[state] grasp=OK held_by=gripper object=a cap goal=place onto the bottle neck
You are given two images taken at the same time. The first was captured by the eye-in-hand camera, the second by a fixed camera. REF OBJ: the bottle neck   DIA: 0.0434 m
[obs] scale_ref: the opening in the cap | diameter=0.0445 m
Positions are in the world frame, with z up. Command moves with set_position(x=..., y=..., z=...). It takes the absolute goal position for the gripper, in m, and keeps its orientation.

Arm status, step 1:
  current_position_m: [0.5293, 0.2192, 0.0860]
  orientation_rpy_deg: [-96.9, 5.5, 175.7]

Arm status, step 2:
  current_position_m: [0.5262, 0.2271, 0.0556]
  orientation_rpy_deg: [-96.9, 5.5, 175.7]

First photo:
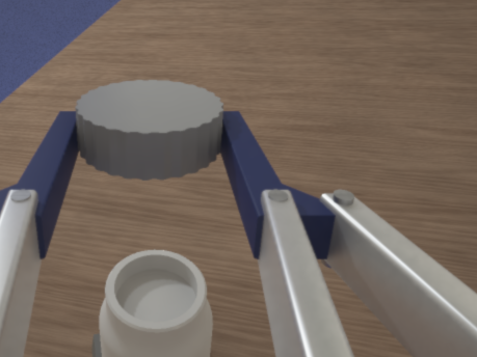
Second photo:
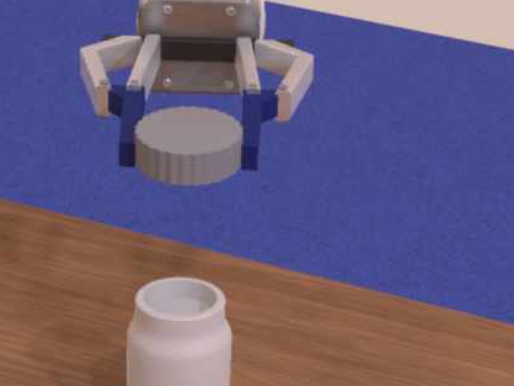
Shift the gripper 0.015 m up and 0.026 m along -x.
set_position(x=0.5002, y=0.2271, z=0.0706)
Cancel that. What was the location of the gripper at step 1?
[0.5293, 0.2192, 0.0860]
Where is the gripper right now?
[0.5262, 0.2271, 0.0556]
